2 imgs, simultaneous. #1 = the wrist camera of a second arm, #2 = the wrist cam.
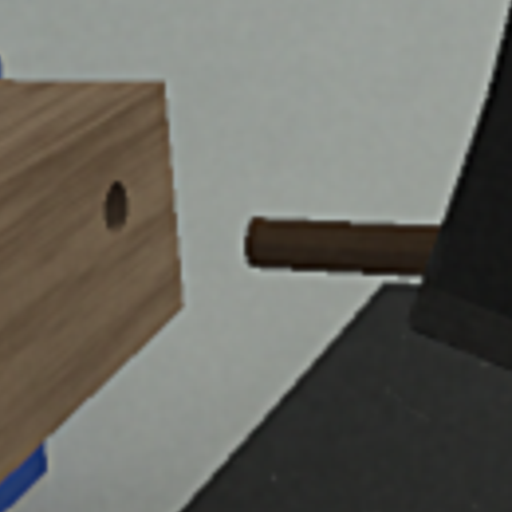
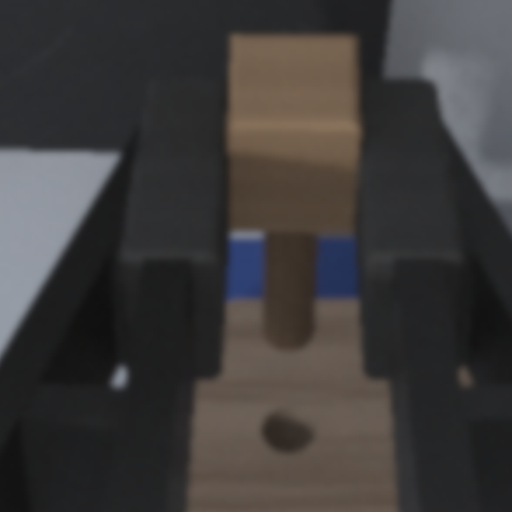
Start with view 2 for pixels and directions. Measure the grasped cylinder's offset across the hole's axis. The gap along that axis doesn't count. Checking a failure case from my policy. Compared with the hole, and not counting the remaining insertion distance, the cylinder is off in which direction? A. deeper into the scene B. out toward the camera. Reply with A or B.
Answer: A
